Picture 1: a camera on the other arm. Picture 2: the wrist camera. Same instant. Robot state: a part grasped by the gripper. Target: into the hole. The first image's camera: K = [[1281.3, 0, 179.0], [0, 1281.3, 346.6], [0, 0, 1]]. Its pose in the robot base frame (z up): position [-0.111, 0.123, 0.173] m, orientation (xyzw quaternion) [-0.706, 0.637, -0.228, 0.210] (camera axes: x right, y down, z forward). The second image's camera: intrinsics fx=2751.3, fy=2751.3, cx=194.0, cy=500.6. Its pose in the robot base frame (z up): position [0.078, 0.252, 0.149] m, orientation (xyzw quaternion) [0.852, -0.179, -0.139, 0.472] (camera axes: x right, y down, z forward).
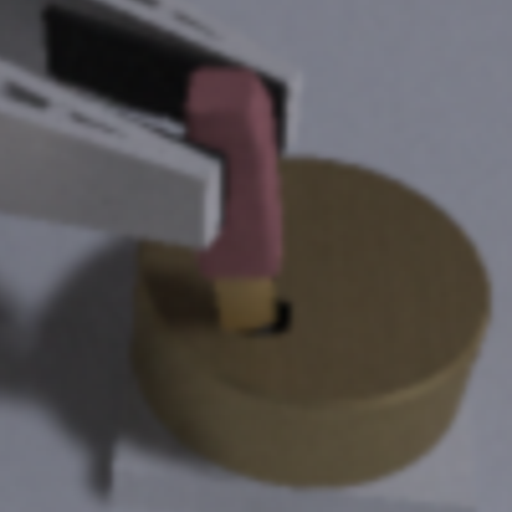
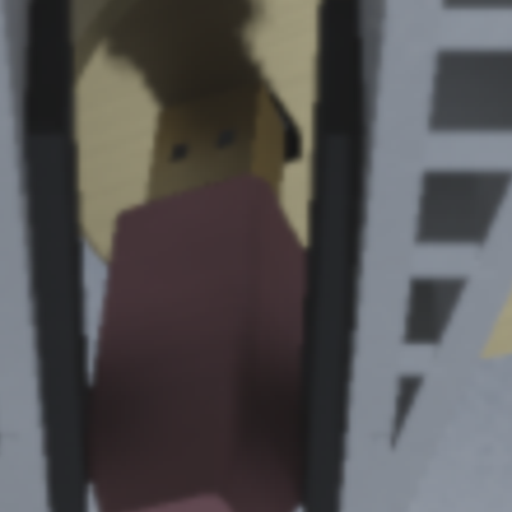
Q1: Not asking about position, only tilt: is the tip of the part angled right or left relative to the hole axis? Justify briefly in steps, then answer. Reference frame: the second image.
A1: Tip at [229, 131]
30 mm back along its center line: [196, 430]
If it were straight, that would be at [245, 476]
The difference has a component of 46.1 px left
At about 15.36 px/mm, that's 46.1 / 15.36 = 3.0 mm
Its tail end leans asin(3.0 / 30) = 6° that way, so its tip points right
So: Right
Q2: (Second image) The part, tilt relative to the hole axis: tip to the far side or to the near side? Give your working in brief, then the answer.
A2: If it were straight, the part would be seen about 49° from end-on
It's seen about 40° from end-on
Its tail end leans 49 - 40 = 9° to the near side, so its tip points to the far side
So: Far side
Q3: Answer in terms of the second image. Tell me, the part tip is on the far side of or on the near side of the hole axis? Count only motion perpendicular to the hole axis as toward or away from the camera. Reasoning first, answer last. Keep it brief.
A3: The second image: tip at [229, 131], hole at [244, 140]
The first image: tip at [249, 309], hole at [264, 315]
Let g be the gap along the axis, d the offset away from the second image's camera, and s the offset to the right in the second image
s ≈ -1.0 mm
In the second image it looks -0.7 mm out along the axis: 0.75 g + 0.66 d = -0.7
In the first image it looks -2.3 mm across the axis (right is positive): 0.95 d + 0.32 s = -2.3
Solving: g = 0.9 mm, d = -2.1 mm
So: Near side
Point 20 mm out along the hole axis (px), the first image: [281, 213]
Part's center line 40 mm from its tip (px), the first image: [221, 90]
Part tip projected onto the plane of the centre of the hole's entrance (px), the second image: [228, 121]
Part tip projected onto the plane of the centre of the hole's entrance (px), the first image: [248, 314]
